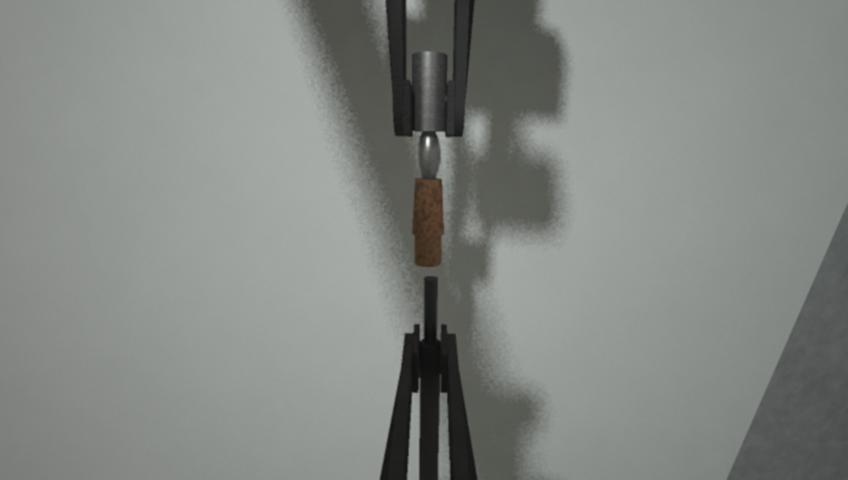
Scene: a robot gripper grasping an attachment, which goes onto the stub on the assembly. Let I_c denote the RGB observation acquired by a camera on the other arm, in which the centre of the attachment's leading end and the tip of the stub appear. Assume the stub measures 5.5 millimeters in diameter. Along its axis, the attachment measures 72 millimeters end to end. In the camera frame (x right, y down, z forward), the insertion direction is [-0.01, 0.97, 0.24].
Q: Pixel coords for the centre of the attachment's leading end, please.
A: (427, 263)
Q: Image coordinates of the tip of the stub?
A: (430, 278)
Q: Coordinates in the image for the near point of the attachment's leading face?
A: (427, 267)
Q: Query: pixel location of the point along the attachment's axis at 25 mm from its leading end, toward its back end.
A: (428, 197)
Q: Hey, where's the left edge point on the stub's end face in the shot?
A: (423, 278)
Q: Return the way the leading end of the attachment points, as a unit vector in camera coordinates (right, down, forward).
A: [-0.01, 0.97, 0.24]
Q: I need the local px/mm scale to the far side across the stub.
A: 0.9
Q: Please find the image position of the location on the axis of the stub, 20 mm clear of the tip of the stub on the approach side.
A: (431, 226)
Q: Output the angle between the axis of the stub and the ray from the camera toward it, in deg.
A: 71
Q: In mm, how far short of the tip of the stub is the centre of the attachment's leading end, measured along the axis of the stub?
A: 6 mm
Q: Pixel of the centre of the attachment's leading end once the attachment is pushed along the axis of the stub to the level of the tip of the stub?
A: (427, 278)
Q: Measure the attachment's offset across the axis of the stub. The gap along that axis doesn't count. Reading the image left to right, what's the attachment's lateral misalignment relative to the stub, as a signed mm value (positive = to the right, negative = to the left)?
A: -1 mm
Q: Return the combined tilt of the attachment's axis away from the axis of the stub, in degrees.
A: 0
